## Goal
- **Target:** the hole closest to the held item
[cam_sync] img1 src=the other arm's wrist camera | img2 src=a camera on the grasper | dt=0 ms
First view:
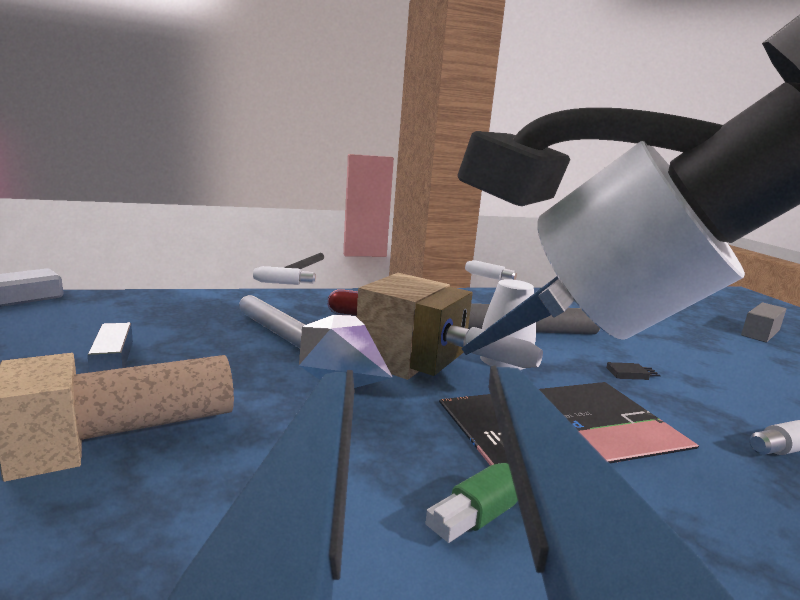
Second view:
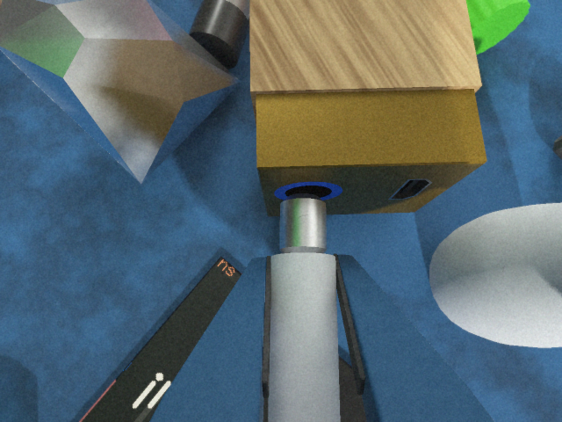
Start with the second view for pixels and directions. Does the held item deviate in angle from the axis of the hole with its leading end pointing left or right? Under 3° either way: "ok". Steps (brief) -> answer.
Leading end at (302, 198)
30 mm back along its center line: (303, 331)
If it were straight, that would be at (308, 331)
The difference has a component of 5.1 px left
At about 4.64 px/mm, that's 5.1 / 4.64 = 1.1 mm
Its tail end leans asin(1.1 / 30) = 2° that way, so its leading end points right
Final answer: ok
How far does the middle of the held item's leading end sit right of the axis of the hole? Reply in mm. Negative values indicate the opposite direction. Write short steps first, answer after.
Leading end at (302, 198), hole at (308, 192)
Gap along the axis ≈ 1.4 mm
Pushed straight in, it lands at (302, 192)
Its miss has a component of 5.6 px left
Scale that way ≈ 4.2 px/mm
Offset = 5.6 / 4.2 = 1.3 mm
Final answer: -1.3
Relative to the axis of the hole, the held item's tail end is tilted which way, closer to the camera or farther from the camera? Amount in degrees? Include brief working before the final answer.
If it were straight, the held item would be seen about 74° from end-on
It's seen about 73° from end-on
Its tail end leans 74 - 73 = 1° closer to the camera, so its leading end points farther from the camera
Final answer: 1° closer
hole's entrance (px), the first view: (446, 332)
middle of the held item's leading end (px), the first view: (448, 333)
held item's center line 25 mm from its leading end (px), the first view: (488, 344)
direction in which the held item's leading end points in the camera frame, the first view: [-0.85, -0.21, 0.49]
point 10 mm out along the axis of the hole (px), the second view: (310, 234)
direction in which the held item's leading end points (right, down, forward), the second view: [0.01, -0.96, 0.27]
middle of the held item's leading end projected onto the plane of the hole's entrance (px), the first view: (446, 332)
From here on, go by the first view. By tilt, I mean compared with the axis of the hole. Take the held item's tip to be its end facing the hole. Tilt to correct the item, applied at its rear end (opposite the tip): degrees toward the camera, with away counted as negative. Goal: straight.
-2°
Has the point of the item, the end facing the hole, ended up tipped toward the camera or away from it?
Away from it
